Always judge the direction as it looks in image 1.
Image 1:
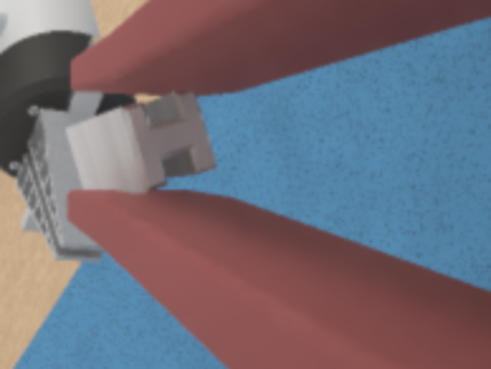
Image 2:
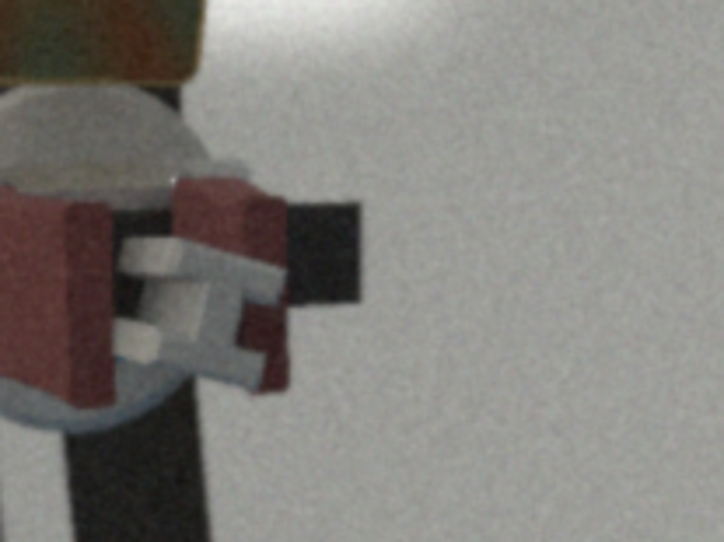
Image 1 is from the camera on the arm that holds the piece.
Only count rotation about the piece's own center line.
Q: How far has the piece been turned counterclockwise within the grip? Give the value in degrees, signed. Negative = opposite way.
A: +17
